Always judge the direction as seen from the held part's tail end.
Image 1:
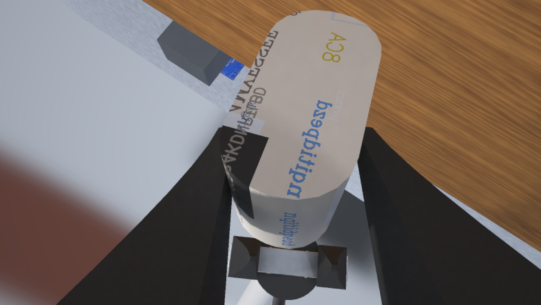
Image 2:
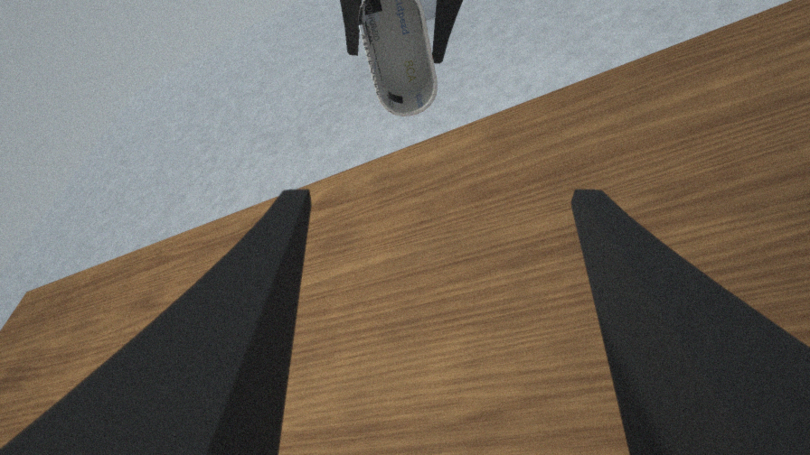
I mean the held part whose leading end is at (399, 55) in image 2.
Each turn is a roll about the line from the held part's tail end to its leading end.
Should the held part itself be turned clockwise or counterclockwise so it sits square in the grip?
counterclockwise
